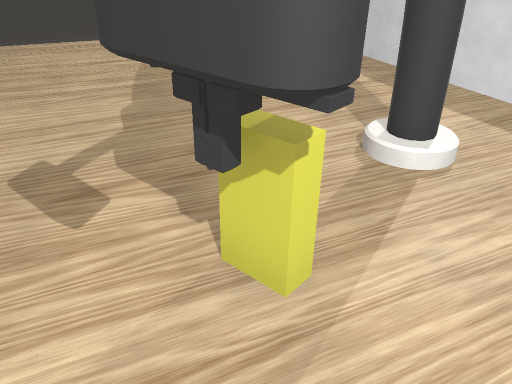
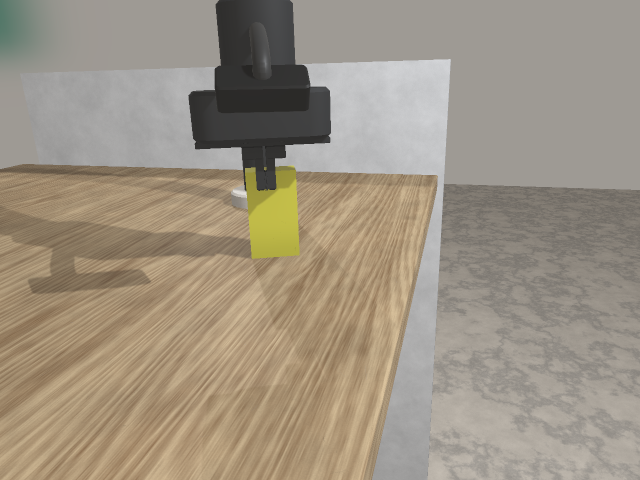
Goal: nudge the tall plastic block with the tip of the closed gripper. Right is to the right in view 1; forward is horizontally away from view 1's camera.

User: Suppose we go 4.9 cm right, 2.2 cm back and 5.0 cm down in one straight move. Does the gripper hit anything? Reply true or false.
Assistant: true
